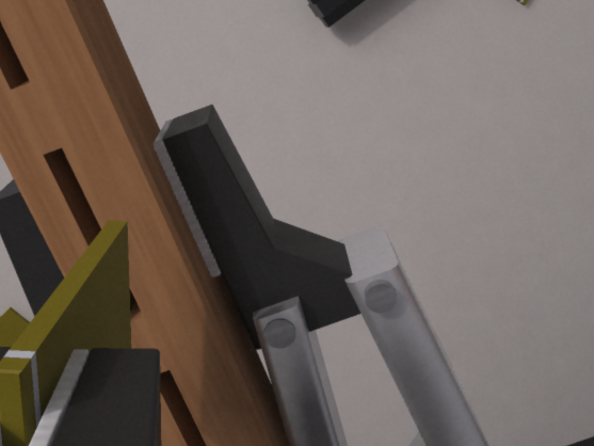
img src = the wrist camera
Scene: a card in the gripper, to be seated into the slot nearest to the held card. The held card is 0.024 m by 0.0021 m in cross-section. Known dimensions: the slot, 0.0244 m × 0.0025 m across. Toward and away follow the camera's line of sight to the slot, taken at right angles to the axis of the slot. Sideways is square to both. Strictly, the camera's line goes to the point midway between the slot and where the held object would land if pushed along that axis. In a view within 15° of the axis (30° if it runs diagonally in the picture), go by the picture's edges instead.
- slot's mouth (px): (95, 239)
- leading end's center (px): (122, 313)
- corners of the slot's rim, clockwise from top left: (42, 154), (61, 147), (144, 317), (126, 323)
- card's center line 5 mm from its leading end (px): (110, 334)
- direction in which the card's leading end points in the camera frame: [0.00, -0.34, 0.94]
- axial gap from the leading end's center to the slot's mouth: 8.1 mm
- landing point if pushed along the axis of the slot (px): (133, 286)

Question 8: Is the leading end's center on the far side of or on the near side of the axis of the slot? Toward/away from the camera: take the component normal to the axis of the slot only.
far side

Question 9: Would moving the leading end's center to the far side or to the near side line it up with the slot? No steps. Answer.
near side

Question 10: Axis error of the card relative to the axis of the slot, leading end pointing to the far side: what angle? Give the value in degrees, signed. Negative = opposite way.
-3

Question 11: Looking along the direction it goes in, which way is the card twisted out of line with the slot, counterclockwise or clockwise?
It's twisted 23° clockwise out of line.

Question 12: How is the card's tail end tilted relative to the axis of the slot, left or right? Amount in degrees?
left, 3°
